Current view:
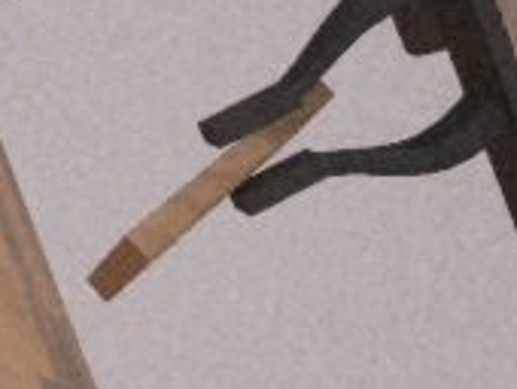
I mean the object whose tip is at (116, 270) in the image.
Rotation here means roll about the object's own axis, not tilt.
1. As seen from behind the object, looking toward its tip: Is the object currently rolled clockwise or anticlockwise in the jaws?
Clockwise
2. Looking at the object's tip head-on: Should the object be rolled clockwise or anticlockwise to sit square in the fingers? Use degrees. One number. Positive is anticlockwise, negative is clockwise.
-26
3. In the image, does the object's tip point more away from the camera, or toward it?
Toward
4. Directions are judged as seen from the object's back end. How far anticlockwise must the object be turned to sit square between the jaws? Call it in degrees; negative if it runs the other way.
26
